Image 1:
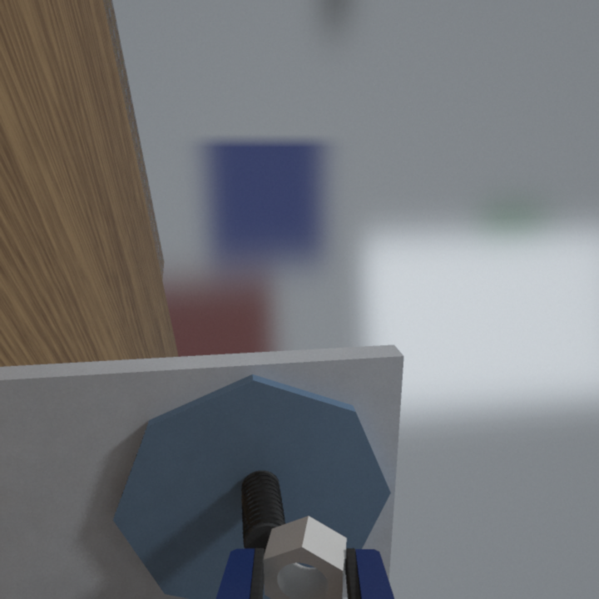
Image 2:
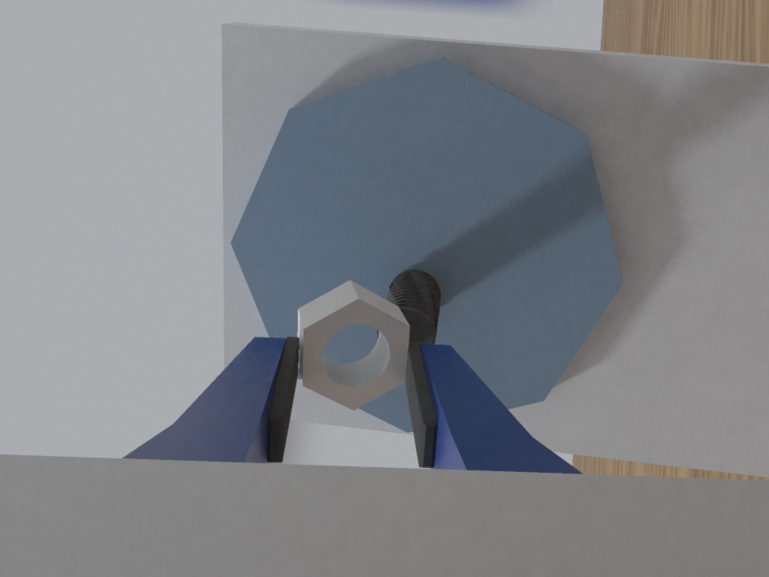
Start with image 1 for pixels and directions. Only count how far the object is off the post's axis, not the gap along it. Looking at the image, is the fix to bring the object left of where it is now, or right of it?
The fix is to bring it left.
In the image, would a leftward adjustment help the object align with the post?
Yes
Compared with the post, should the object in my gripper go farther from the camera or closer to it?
It should go closer to the camera.
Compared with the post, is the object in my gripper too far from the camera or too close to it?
It's too far from the camera.
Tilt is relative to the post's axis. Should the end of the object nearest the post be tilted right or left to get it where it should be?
left
